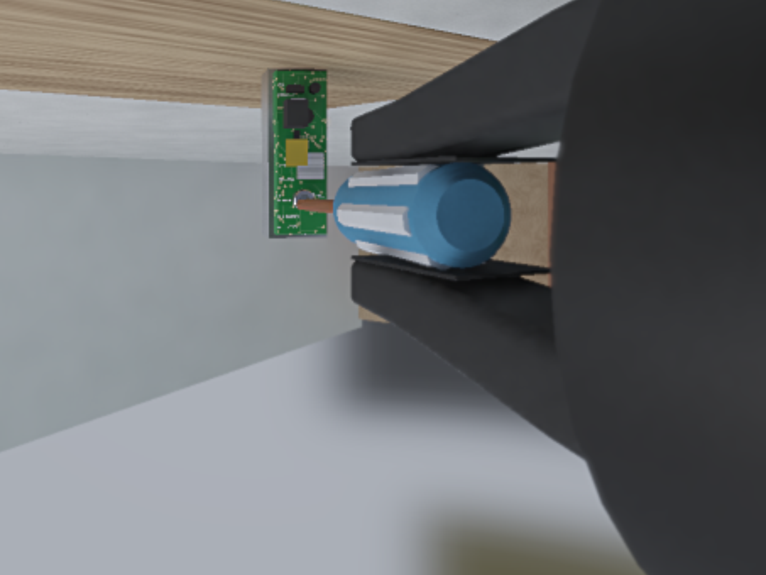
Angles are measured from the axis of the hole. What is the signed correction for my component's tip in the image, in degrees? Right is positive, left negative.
2°
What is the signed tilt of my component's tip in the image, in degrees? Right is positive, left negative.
-2°
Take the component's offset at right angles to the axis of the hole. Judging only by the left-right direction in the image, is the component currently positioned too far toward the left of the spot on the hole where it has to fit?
Yes
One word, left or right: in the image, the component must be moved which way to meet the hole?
right
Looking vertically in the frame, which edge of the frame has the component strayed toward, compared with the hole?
The bottom edge
